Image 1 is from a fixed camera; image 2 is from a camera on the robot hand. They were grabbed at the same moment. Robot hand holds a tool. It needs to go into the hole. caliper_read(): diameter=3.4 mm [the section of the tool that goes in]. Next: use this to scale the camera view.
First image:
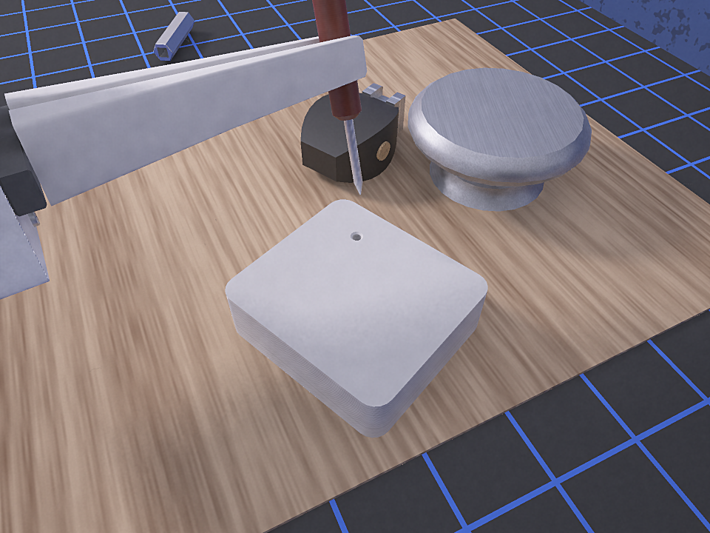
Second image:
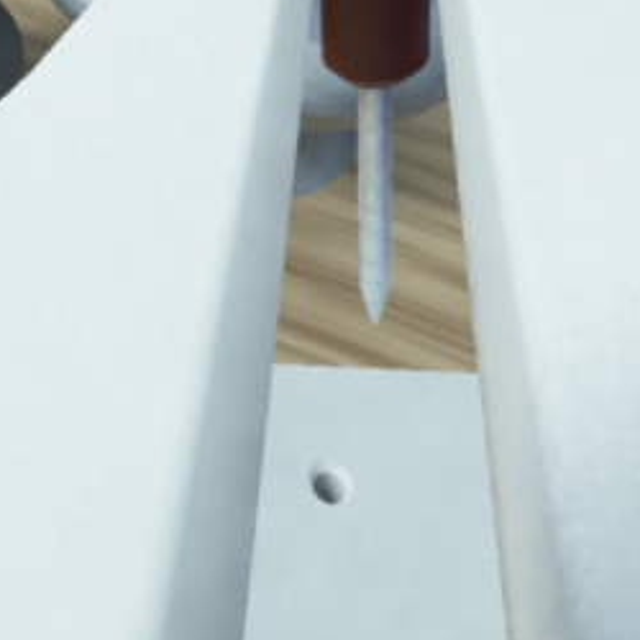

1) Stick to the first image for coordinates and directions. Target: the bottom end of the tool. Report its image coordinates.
(360, 194)
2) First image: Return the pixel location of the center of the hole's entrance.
(356, 236)
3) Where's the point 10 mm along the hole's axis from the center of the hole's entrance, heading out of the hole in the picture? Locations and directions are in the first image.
(356, 218)
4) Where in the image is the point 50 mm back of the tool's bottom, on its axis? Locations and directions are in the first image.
(338, 61)
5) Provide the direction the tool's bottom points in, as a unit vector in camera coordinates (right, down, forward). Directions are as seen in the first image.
[0.15, 0.85, 0.50]
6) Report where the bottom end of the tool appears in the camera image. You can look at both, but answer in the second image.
(375, 323)
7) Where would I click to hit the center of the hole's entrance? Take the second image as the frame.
(330, 482)
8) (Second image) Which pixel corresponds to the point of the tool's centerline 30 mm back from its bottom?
(375, 74)
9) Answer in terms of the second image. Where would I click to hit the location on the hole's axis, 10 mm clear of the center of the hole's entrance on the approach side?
(361, 417)
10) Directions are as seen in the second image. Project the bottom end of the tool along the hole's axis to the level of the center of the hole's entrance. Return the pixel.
(314, 454)
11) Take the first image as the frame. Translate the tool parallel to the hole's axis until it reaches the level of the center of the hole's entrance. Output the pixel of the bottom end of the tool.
(359, 230)
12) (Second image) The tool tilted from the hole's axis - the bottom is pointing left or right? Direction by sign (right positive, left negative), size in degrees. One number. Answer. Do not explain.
20
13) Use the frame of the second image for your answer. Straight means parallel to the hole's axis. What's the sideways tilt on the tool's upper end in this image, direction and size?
Left, 20°
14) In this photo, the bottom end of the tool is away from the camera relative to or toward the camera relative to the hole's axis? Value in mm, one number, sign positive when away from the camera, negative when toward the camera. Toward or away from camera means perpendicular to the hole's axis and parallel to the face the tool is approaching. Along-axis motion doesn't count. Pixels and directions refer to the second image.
2.1
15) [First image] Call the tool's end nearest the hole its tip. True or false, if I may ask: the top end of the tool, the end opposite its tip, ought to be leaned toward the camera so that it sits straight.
True
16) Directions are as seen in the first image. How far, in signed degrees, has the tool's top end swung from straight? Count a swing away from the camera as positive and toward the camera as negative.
+18°
